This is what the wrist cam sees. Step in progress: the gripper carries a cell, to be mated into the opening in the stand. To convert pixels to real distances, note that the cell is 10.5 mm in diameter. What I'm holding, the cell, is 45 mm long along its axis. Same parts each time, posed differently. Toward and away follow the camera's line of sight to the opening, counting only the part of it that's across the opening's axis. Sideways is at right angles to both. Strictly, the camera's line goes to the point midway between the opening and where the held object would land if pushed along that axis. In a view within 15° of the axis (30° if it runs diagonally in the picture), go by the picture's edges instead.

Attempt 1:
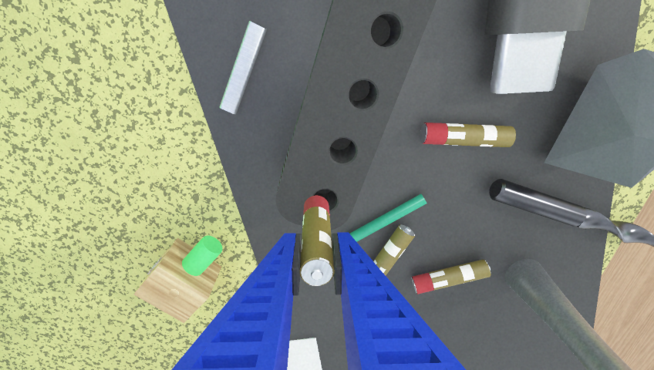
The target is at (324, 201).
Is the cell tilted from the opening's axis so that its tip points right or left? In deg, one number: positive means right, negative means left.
0
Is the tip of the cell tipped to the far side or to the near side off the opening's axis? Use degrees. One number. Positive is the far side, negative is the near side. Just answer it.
0

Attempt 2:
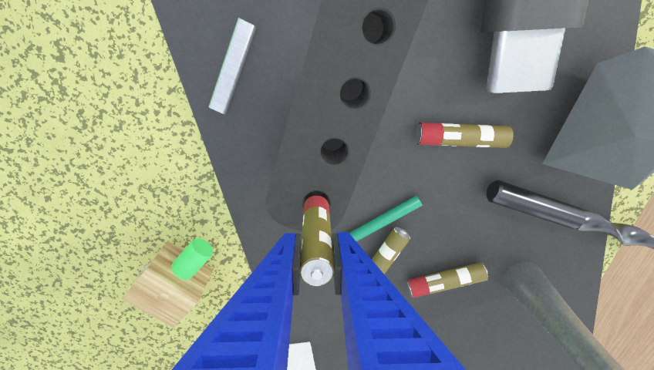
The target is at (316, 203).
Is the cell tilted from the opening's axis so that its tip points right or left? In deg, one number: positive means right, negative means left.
0
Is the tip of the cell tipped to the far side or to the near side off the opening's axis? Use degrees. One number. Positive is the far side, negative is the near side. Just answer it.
0

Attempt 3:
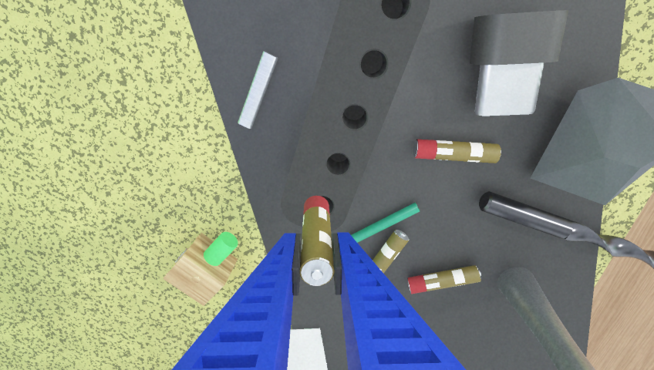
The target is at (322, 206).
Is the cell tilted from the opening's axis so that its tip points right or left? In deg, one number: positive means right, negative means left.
-5

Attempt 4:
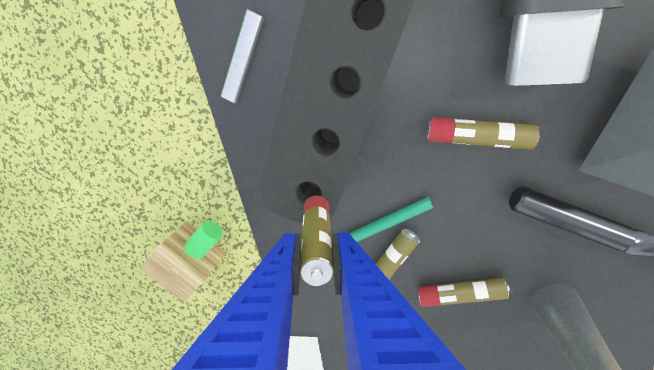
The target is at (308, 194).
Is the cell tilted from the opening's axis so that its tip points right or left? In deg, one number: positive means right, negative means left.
-11

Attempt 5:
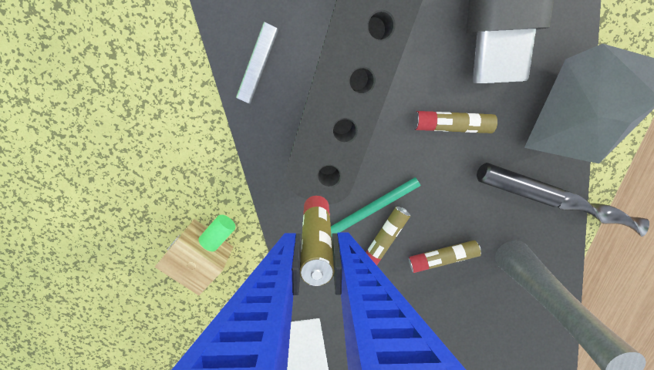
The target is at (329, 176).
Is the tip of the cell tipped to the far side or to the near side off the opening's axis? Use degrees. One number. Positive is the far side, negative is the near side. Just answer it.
-3

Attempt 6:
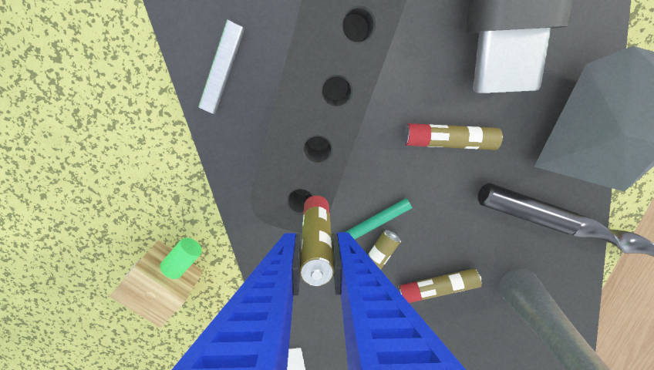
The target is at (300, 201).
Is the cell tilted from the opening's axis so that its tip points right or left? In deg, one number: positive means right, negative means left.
-2
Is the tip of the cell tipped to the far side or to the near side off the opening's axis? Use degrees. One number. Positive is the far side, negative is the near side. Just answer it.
-2

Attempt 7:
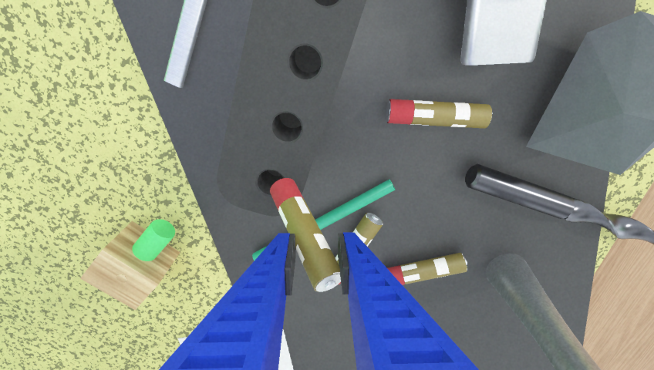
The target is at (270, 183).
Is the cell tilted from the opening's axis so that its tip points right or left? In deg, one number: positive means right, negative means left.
-32
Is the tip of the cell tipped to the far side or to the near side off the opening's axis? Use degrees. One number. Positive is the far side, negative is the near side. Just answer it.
-13

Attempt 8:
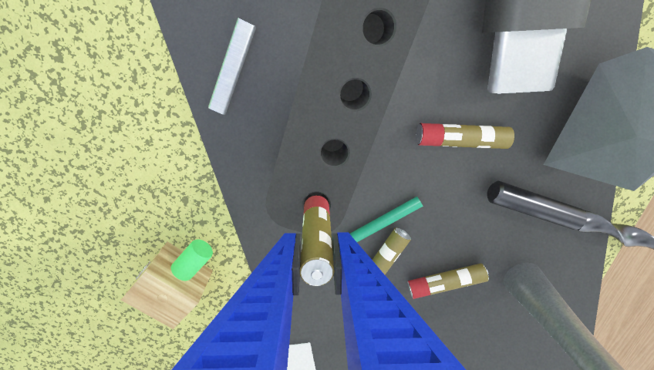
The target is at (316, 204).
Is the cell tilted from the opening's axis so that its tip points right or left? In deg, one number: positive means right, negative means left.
0
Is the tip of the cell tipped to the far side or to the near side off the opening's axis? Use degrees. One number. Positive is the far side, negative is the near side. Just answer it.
0
